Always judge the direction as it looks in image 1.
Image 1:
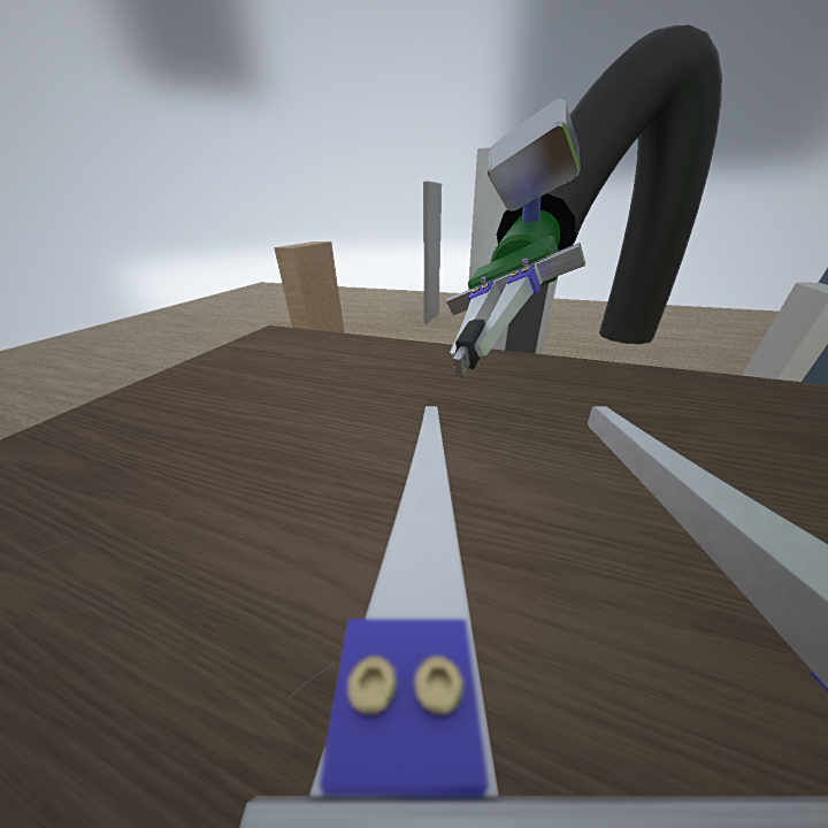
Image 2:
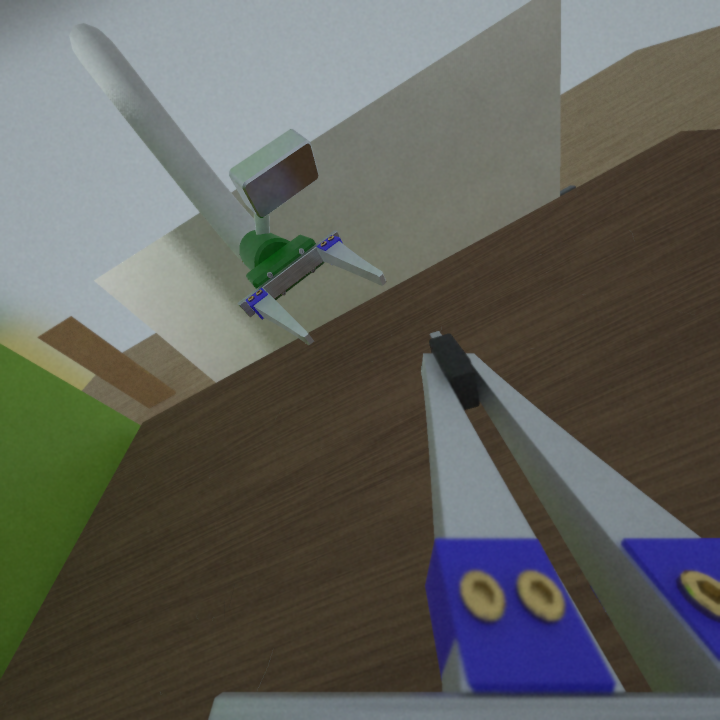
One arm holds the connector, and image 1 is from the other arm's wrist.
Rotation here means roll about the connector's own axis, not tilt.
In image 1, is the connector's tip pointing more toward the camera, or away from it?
toward
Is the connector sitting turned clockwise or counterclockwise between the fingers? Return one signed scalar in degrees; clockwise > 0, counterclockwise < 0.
19
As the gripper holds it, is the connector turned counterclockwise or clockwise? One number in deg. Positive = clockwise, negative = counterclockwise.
19
